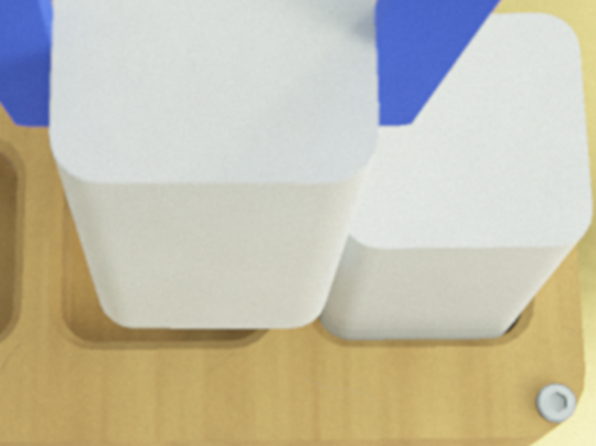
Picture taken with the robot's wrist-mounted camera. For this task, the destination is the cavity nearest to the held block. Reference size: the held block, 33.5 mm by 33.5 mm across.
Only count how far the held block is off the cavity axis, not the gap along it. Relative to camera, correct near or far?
Far
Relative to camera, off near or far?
Near
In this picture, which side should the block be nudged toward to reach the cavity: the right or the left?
It should be nudged toward the left.
